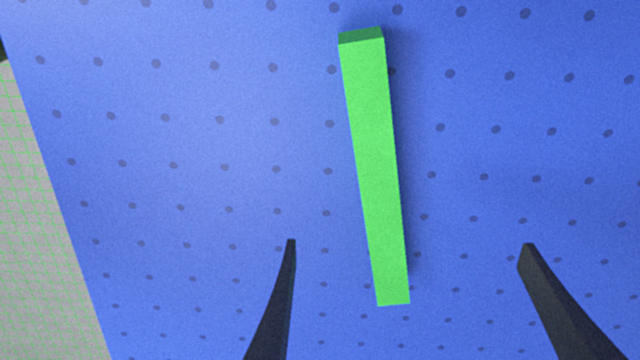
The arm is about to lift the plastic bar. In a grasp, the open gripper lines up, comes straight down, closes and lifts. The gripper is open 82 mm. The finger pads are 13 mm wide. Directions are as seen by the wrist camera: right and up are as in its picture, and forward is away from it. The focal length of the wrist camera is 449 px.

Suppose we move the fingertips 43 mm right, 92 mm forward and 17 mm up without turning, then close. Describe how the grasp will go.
A finger hits the plastic bar on the way in.

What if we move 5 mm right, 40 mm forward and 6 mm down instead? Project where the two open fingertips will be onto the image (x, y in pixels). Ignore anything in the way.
(310, 251) and (491, 254)

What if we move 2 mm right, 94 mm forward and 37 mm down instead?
(308, 288) and (450, 291)
